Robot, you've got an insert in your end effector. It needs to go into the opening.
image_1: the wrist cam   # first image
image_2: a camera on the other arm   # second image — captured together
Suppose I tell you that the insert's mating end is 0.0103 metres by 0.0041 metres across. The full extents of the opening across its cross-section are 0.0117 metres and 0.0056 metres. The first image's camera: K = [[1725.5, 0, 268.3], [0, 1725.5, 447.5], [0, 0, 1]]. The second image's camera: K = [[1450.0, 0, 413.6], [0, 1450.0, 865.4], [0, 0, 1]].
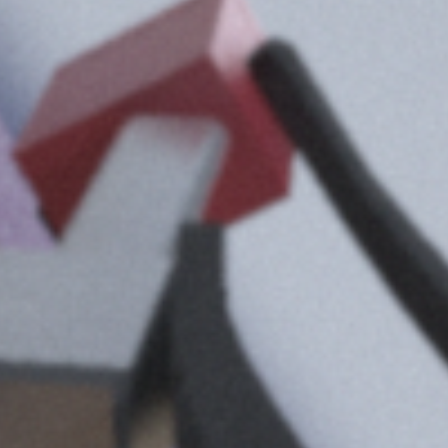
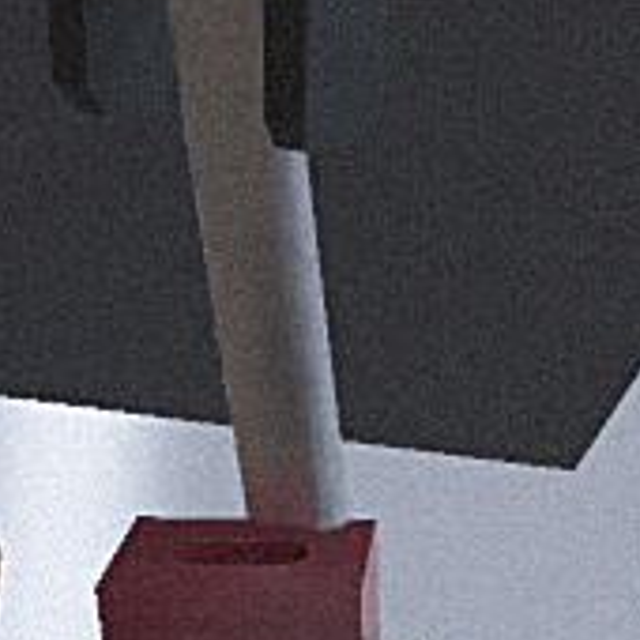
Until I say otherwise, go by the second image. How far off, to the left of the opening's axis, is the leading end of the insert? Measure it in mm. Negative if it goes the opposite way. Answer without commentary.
-5.1
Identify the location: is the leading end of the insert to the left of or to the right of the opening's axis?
right
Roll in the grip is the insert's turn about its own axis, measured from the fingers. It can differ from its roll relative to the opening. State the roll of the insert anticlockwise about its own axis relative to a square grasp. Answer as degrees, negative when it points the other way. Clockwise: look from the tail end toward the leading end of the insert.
0
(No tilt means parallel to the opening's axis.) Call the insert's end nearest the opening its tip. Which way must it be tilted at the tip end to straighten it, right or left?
left
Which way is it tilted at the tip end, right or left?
right
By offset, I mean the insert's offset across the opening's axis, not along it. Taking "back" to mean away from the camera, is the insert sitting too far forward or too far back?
too far back
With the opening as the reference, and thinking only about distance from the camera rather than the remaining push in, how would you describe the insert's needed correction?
Closer to the camera
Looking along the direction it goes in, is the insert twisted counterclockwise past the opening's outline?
No.
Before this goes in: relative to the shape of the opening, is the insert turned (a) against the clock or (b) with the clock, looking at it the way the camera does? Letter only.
b
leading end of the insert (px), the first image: x=175, y=137
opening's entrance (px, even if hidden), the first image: x=150, y=176
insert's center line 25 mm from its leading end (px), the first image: x=124, y=246
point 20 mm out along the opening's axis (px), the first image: x=125, y=256
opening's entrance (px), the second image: x=242, y=551
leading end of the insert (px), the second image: x=297, y=518
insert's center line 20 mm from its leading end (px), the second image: x=264, y=280
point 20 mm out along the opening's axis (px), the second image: x=223, y=314
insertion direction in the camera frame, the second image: [0.01, 0.83, 0.56]
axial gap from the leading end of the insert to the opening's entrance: 2.0 mm
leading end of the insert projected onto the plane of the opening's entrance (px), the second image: x=298, y=540
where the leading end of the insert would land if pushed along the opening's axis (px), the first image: x=177, y=130
